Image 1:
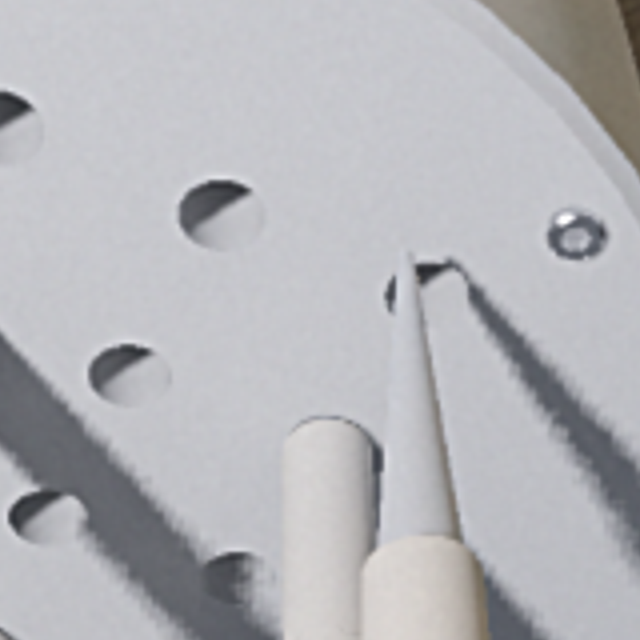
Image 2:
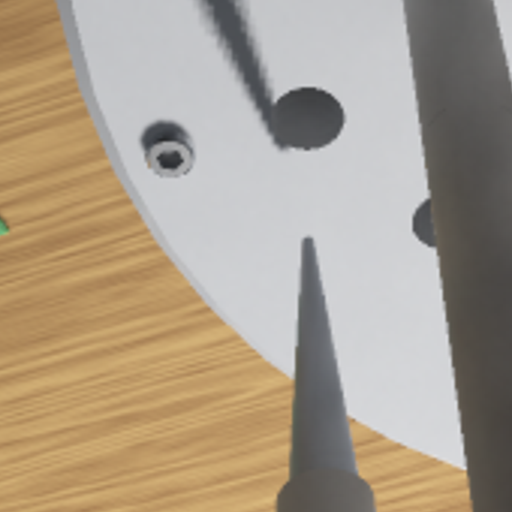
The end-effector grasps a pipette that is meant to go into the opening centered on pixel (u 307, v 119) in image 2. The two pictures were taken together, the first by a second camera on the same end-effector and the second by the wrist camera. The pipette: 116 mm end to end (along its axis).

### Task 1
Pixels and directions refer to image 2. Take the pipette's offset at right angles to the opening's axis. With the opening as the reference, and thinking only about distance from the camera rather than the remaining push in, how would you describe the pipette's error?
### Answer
Further from the camera than the target
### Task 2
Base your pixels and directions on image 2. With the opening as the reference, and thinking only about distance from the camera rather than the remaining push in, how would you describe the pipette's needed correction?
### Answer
Closer to the camera
